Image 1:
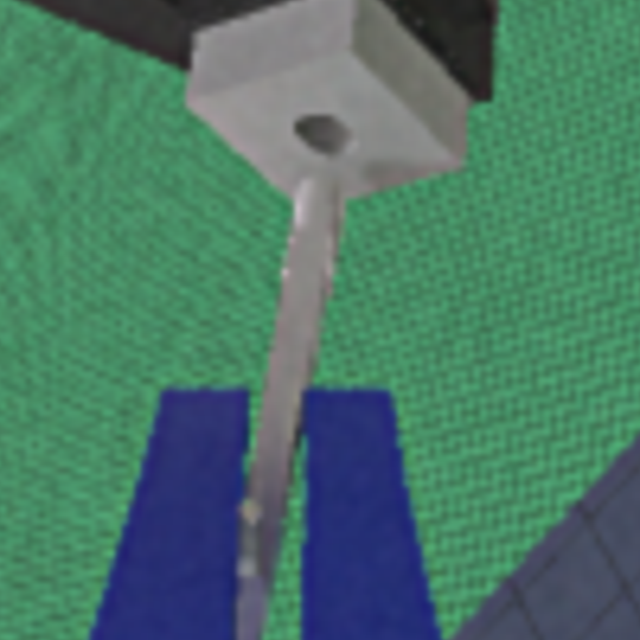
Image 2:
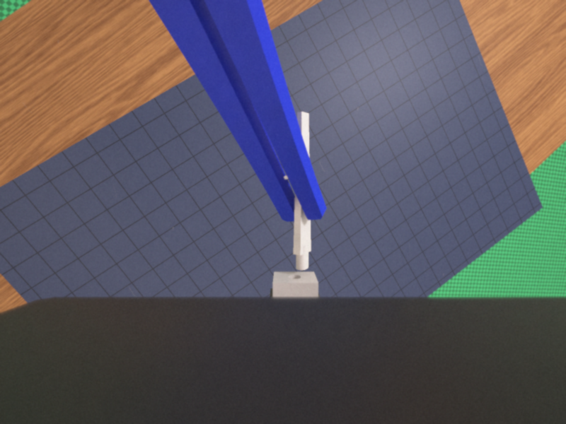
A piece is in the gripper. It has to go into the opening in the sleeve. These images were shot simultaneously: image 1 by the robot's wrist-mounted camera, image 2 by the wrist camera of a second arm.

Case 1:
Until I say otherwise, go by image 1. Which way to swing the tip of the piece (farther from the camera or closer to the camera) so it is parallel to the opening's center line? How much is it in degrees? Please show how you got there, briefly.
Tip at [322, 195]
30 mm back along its center line: [267, 498]
If it were straight, that would be at [283, 512]
The difference has a component of 10.4 px closer to the camera
At about 5.56 px/mm, that's 10.4 / 5.56 = 1.9 mm
Its back end leans asin(1.9 / 30) = 4° that way, so its tip points farther from the camera
So: closer, 4°

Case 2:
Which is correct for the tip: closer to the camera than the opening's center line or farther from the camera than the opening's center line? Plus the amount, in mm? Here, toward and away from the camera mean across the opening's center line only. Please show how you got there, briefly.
Image 1: tip at [322, 195], opening at [325, 135]
Image 2: tip at [302, 268], opening at [294, 276]
Let g be the gap along the axis, d the offset away from image 1's camera, and s the offset to the right in image 1
s ≈ 0.4 mm
In image 1 it looks 5.3 mm out along the axis: 0.82 g + 0.57 d = 5.3
In image 2 it looks 3.1 mm across the axis (right is positive): 0.58 d - 0.82 s = 3.1
Solving: g = 2.4 mm, d = 5.9 mm
So: farther, 5.9 mm

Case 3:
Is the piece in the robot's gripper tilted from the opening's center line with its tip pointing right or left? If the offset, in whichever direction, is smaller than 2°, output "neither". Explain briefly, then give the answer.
Tip at [322, 195]
30 mm back along its center line: [267, 498]
If it were straight, that would be at [283, 512]
The difference has a component of 17.1 px left
At about 12.66 px/mm, that's 17.1 / 12.66 = 1.4 mm
Its back end leans asin(1.4 / 30) = 3° that way, so its tip points right
So: right

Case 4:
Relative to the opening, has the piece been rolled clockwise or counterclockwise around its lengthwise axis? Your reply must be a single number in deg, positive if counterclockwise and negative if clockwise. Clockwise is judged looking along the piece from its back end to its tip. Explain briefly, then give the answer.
Across its tip, its midline runs from [298, 192] to [346, 199]
Matched to the opening, that would run from [302, 201] to [343, 190]
So it's rolled about 34° clockwise
So: -34
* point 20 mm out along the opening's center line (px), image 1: [300, 337]
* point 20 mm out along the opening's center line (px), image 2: [294, 227]
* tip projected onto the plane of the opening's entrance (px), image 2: [302, 273]
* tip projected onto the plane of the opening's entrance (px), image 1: [325, 173]
